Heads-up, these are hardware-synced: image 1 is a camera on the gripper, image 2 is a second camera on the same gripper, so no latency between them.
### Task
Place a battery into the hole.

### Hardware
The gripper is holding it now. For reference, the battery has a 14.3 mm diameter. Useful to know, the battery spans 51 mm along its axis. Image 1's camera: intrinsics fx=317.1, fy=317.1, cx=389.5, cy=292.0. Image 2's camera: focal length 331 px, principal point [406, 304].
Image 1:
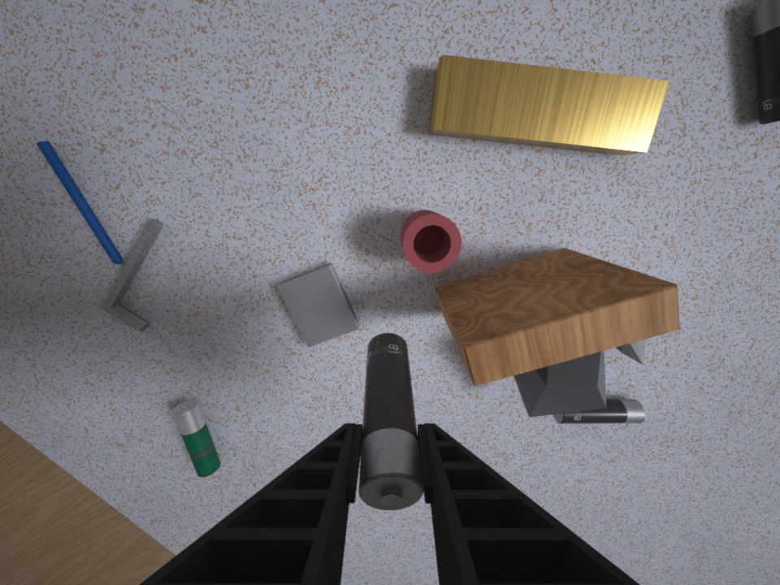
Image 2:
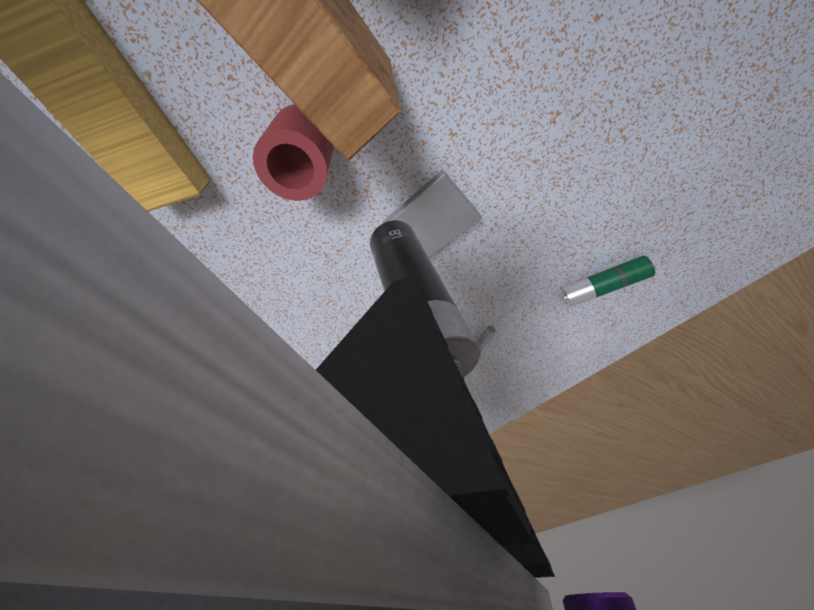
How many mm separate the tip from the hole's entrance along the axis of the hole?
40 mm

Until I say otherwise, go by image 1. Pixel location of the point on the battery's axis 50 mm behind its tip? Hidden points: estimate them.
[391, 494]

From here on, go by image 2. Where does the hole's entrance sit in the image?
[290, 167]

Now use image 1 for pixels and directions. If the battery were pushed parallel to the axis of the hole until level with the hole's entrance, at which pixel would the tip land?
[387, 308]

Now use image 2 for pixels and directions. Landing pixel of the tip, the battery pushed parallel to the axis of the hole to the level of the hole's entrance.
[388, 184]

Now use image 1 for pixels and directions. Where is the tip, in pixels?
[387, 348]

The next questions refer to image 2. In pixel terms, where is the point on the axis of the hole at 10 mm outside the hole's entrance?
[285, 179]

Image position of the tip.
[392, 241]

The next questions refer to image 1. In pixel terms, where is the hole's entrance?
[432, 244]

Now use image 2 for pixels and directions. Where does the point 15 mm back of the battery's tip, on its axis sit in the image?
[404, 267]

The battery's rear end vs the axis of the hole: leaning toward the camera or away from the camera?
toward

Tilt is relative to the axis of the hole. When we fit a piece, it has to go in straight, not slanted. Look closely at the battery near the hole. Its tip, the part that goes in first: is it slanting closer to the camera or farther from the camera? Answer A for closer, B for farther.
B

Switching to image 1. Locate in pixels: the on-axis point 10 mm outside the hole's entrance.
[435, 248]

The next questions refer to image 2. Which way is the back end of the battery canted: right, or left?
It's canted right.

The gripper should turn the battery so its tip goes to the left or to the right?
So the tip goes to the right.

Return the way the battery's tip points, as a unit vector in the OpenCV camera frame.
[-0.24, -0.62, 0.75]
